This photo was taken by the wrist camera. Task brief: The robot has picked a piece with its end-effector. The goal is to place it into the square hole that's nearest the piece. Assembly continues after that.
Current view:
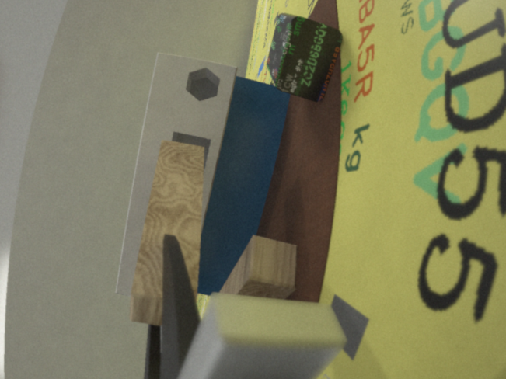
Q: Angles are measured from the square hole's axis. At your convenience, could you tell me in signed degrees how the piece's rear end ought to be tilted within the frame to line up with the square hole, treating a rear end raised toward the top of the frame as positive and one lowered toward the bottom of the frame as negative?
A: +34°
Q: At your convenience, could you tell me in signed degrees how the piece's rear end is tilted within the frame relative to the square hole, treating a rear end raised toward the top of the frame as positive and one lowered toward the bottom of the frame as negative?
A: -34°
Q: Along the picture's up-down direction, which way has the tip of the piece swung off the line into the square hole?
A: Upward
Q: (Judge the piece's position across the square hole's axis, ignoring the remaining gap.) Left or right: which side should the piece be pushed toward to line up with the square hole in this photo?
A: right
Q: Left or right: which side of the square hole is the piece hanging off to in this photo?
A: left
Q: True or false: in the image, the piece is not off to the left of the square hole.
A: False
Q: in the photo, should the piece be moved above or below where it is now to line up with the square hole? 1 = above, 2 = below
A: 1
